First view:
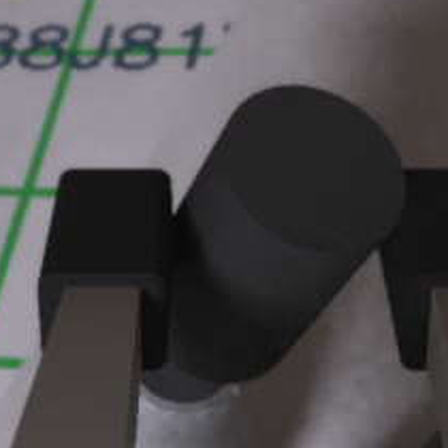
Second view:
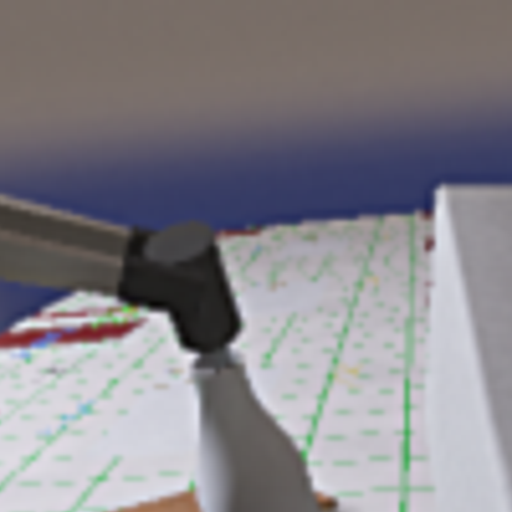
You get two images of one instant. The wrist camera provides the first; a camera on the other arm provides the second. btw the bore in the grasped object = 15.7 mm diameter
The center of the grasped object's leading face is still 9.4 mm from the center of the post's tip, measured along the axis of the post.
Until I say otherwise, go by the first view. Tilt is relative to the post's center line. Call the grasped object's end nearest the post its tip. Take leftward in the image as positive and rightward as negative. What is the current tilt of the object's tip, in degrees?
9°
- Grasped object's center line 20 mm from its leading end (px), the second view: x=190, y=273
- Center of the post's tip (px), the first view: x=182, y=353
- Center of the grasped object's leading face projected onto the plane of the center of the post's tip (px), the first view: x=204, y=344
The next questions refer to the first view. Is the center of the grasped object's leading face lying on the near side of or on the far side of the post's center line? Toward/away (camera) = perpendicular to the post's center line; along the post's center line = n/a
Far side
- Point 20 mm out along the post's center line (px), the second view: x=194, y=296
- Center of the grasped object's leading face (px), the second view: x=210, y=333
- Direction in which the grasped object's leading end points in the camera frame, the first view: [-0.31, 0.52, 0.80]
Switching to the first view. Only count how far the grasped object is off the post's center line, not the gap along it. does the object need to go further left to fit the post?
yes
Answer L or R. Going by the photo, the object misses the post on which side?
R
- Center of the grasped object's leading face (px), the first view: x=215, y=307
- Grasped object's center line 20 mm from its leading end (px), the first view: x=277, y=219
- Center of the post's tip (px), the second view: x=214, y=359
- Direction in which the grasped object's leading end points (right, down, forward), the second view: [0.22, 0.78, 0.58]
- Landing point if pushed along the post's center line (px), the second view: x=219, y=362
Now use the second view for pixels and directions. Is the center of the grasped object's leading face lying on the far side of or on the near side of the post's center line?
Near side
